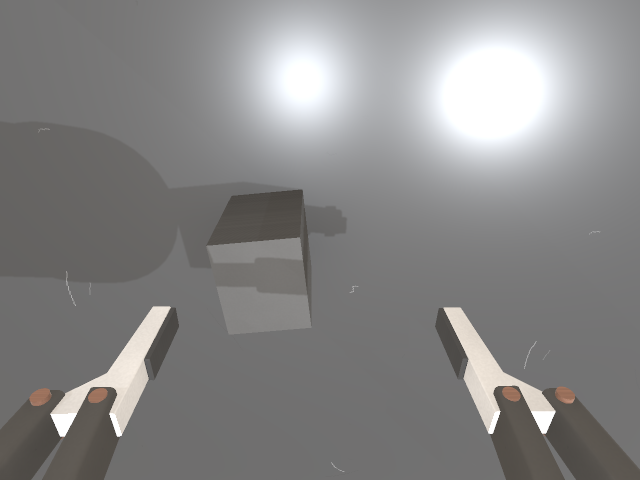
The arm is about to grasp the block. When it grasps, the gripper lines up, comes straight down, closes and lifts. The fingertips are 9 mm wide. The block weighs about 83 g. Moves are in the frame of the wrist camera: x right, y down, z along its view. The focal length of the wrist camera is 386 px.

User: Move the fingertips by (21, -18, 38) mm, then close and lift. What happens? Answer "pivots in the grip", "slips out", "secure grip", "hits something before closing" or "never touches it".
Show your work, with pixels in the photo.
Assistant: Open fingertips: (253, 263) and (456, 264)
Their height above the table: 32 mm
Way in: a finger hits the block at (245, 299).
Answer: hits something before closing

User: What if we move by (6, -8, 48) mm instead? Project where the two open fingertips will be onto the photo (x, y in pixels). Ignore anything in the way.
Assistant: (226, 280) and (420, 281)

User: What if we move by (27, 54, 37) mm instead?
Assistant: (263, 416) and (469, 415)

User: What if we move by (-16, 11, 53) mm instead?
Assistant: (184, 317) and (374, 317)

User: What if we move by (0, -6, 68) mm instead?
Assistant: (223, 281) and (399, 281)

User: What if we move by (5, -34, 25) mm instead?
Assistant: (209, 227) and (430, 229)

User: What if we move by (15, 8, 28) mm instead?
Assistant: (234, 322) and (450, 322)
